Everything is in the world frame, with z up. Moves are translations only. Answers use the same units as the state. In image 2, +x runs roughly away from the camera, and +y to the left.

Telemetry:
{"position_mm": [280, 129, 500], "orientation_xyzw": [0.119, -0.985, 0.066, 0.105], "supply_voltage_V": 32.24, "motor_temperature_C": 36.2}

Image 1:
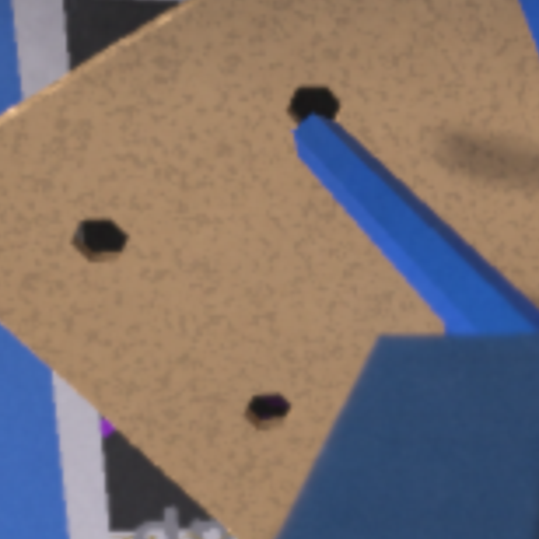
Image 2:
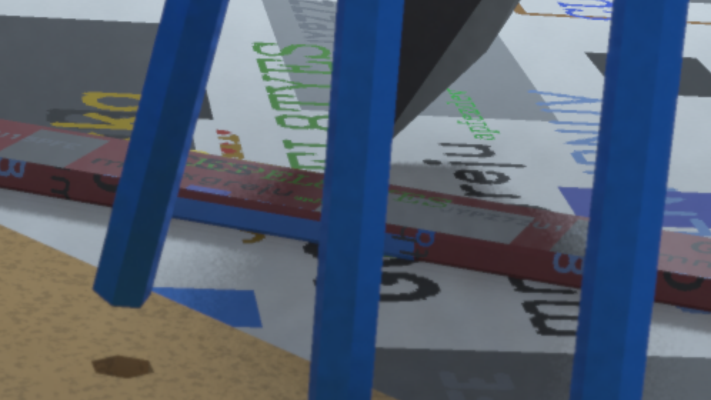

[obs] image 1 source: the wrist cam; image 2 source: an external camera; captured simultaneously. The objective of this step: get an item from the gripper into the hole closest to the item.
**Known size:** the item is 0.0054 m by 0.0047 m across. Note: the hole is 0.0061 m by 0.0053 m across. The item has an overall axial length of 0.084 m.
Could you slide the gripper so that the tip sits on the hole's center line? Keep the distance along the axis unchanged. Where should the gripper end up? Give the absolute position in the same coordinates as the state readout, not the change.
[280, 129, 500]
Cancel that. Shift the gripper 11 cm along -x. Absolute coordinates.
[170, 129, 500]
